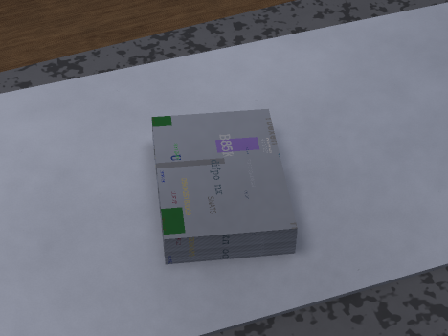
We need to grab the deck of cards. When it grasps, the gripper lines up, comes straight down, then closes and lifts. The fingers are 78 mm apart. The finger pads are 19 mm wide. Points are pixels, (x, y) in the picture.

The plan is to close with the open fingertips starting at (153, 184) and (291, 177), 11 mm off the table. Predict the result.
It's held firmly, and lifts cleanly.
